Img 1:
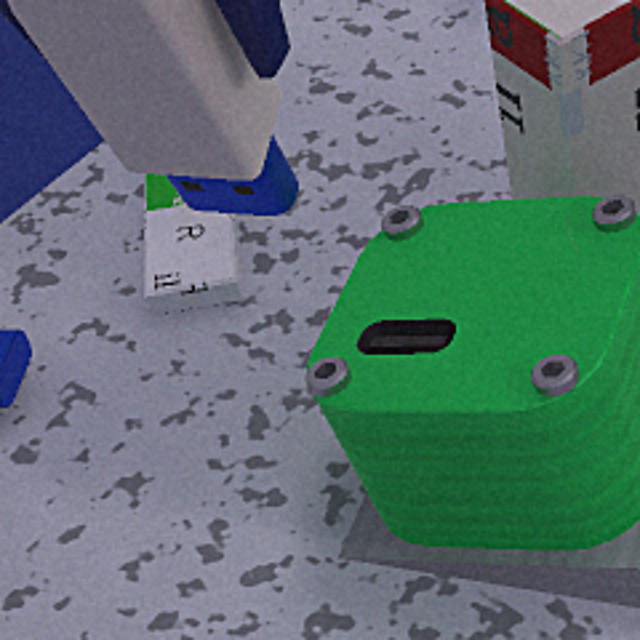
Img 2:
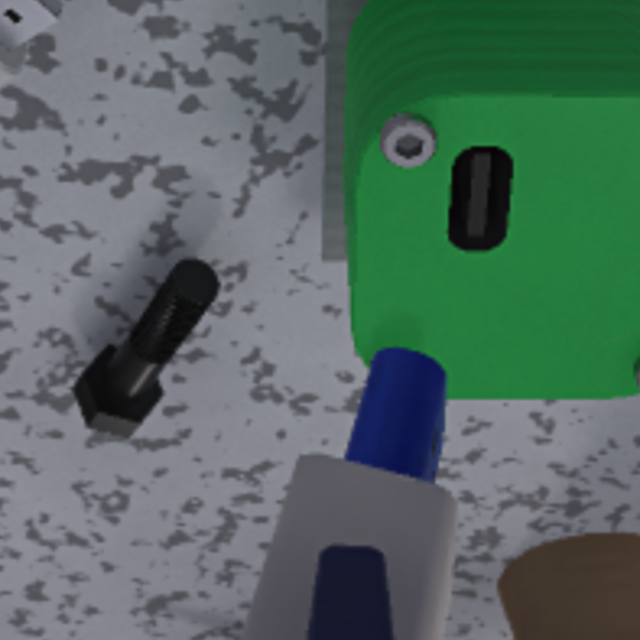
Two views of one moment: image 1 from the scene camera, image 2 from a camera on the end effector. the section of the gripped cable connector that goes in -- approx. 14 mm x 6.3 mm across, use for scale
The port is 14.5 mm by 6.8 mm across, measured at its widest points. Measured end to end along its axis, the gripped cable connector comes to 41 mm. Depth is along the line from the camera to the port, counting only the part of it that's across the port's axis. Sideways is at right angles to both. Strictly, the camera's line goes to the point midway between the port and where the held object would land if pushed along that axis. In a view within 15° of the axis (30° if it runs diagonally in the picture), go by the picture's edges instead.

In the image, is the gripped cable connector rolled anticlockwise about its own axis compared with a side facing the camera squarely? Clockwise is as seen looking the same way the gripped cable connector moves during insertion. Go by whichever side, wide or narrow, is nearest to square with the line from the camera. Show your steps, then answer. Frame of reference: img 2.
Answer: Across its tip, its midline runs from (372, 390) to (446, 408)
Square to the camera, that would run from (372, 387) to (445, 411)
So it's rolled about 7° anticlockwise
Answer: Yes

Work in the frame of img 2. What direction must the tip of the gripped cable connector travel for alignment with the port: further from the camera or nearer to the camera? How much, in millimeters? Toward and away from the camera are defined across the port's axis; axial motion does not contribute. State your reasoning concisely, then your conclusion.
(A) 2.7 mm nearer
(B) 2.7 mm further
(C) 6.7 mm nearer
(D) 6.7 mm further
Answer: Img 2: tip at (409, 399), port at (480, 200)
Img 1: tip at (241, 191), port at (406, 336)
Let g be the gap along the axis, d the offset away from img 2's camera, and s the offset to the right in img 2
s ≈ -9.8 mm
In img 2 it looks 14.9 mm out along the axis: 0.62 g + 0.78 d + 0.04 s = 14.9
In img 1 it looks 22.7 mm out along the axis: 0.8 g - 0.25 d + 0.55 s = 22.7
Solving: g = 33.0 mm, d = -6.7 mm
Answer: D

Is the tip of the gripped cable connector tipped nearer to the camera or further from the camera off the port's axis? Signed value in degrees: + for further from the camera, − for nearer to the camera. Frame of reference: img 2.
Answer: -7

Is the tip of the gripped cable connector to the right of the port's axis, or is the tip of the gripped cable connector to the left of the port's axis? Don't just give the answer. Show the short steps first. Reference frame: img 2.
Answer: Tip at (409, 399), port at (480, 200)
Gap along the axis ≈ 33.0 mm
Pushed straight in, it lands at (384, 164)
Its miss has a component of 88.9 px to the left
Scale that way ≈ 9.1 px/mm
Offset = 88.9 / 9.1 = 9.8 mm
Answer: Left

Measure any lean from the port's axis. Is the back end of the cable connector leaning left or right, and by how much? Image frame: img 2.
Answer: Left, 18°
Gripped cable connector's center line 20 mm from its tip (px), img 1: (171, 78)
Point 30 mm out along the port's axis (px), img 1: (318, 152)
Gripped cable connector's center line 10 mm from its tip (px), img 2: (380, 510)
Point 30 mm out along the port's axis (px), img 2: (526, 413)
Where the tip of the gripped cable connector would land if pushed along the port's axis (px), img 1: (348, 393)

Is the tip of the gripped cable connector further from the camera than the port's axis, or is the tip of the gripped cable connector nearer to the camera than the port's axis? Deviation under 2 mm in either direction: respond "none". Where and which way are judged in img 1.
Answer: Nearer

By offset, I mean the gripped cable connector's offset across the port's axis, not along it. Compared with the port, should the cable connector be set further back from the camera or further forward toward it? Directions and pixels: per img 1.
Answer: Further back
